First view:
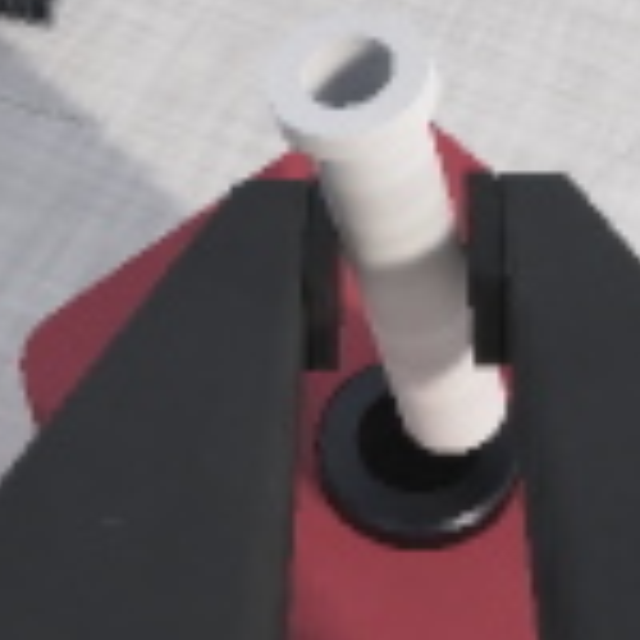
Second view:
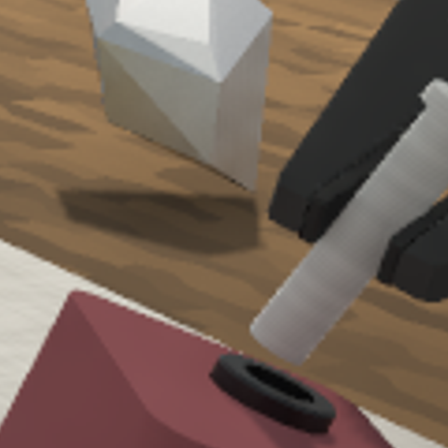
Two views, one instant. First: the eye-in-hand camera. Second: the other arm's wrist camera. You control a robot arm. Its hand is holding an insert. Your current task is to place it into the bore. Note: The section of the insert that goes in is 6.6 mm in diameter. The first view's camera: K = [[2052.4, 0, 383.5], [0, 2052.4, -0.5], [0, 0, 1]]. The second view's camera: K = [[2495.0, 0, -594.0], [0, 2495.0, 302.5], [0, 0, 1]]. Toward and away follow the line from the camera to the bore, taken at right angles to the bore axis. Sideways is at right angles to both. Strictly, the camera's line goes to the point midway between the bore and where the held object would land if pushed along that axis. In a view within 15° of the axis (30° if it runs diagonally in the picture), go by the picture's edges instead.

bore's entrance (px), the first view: (418, 437)
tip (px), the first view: (454, 407)
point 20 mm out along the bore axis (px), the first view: (416, 248)
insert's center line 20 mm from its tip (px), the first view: (392, 211)
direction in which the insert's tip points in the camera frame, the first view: [0.20, 0.69, 0.70]
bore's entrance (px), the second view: (279, 382)
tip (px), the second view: (275, 345)
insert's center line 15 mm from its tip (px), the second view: (364, 235)
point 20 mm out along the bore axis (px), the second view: (371, 218)
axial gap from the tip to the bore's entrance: 0.0034 m
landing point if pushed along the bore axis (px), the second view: (260, 372)
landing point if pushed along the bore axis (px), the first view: (453, 436)

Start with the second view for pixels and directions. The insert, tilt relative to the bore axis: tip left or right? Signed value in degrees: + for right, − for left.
-10

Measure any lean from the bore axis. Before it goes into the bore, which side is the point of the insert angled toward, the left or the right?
It's angled toward the left.

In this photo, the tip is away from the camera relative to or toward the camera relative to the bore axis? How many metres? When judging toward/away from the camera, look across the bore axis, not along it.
0.0006 m away

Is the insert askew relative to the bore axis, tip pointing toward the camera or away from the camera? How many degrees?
4 deg away

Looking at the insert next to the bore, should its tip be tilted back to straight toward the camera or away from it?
Its tip should be tilted back toward the camera.
